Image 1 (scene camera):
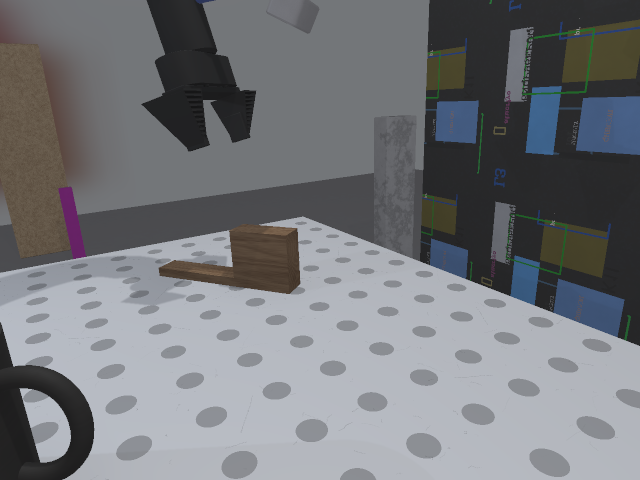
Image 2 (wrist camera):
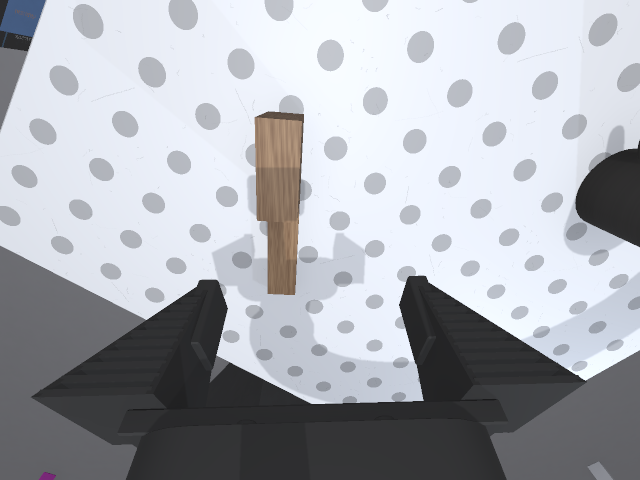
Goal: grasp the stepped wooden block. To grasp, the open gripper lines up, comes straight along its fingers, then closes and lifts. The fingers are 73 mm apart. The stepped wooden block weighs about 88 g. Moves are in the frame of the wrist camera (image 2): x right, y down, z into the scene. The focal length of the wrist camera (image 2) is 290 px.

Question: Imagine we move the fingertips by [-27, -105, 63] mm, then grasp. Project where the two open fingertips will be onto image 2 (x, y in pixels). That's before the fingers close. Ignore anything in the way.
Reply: [213, 106] and [330, 106]

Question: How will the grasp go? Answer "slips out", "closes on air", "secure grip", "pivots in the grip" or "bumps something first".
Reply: secure grip

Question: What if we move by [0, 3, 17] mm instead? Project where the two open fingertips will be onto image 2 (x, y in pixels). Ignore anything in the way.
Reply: [236, 293] and [392, 290]

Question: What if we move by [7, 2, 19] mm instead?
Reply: [252, 291] and [407, 288]
